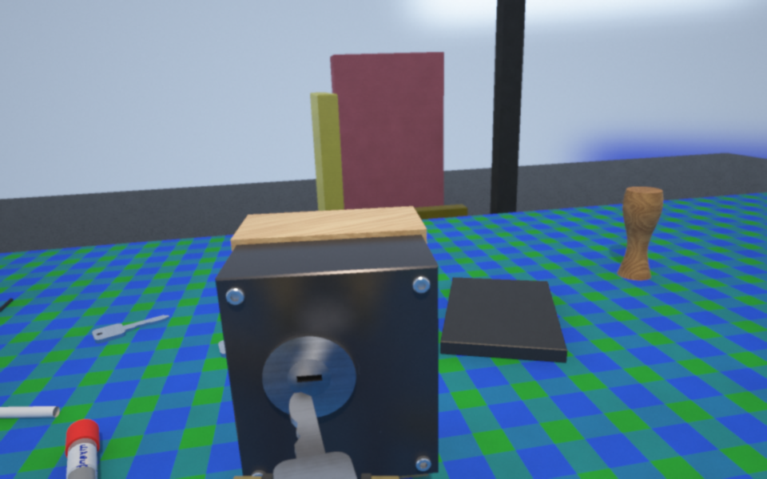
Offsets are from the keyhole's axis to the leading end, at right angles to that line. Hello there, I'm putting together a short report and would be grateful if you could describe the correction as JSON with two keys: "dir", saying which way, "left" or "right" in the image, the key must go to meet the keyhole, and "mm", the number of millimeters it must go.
{"dir": "right", "mm": 2.9}
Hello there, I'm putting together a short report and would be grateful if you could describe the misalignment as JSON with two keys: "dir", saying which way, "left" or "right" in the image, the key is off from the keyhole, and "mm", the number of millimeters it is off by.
{"dir": "left", "mm": 2.9}
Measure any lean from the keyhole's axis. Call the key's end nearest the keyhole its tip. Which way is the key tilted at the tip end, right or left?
Left
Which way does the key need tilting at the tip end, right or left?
Right
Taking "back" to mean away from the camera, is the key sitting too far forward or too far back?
too far back
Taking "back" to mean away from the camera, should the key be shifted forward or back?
forward
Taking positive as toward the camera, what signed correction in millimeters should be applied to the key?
+4.1 mm
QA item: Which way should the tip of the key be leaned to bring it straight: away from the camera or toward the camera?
The tip should be leaned 3.3° toward the camera.
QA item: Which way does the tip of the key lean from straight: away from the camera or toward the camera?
The tip leans 3.3° away from the camera.
